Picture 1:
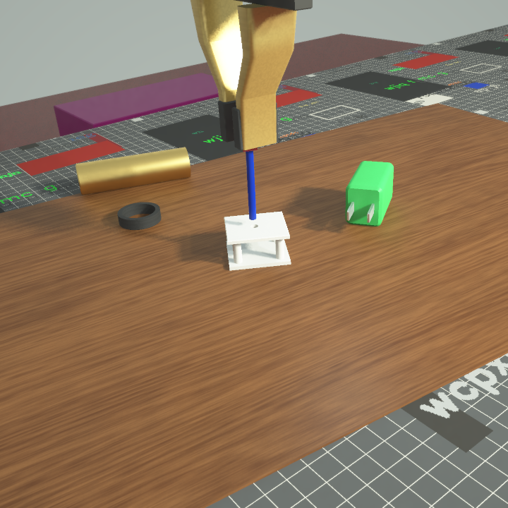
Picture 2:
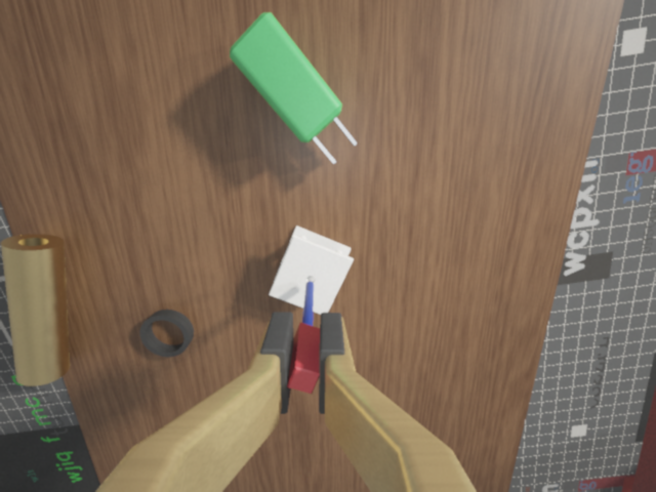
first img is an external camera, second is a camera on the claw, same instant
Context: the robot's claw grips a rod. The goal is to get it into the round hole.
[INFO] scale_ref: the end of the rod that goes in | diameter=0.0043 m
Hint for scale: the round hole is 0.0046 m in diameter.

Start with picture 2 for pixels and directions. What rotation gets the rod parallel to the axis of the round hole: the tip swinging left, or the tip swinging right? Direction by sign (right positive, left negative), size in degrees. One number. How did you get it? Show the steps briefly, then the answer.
Tip at [309, 284]
50 mm back along its center line: [306, 344]
If it were straight, that would be at [303, 345]
The difference has a component of 2.5 px right
At about 2.81 px/mm, that's 2.5 / 2.81 = 0.9 mm
Its tail end leans asin(0.9 / 50) = 1° that way, so its tip points left
Final answer: 1
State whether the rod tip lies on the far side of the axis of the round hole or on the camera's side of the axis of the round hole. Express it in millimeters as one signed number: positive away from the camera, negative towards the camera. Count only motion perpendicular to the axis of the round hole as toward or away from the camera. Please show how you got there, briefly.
Picture 2: tip at [309, 284], round hole at [310, 279]
Picture 1: tip at [252, 218], round hole at [254, 226]
Let g be the gap along the axis, d the offset away from picture 2's camera, and s the offset to the right in picture 2
s ≈ -0.2 mm
In picture 2 it looks 2.8 mm out along the axis: 0.42 g + 0.91 d = 2.8
In picture 1 it looks 4.6 mm out along the axis: 0.9 g - 0.16 d - 0.41 s = 4.6
Solving: g = 5.1 mm, d = 0.7 mm
Final answer: 0.7
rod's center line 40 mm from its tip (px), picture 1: [249, 153]
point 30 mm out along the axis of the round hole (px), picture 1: [251, 178]
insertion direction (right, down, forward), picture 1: [0.06, 0.87, 0.48]
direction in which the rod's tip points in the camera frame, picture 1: [0.04, 0.87, 0.49]
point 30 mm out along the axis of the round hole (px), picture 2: [307, 308]
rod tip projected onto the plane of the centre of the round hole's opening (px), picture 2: [310, 280]
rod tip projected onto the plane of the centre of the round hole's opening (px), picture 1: [253, 226]
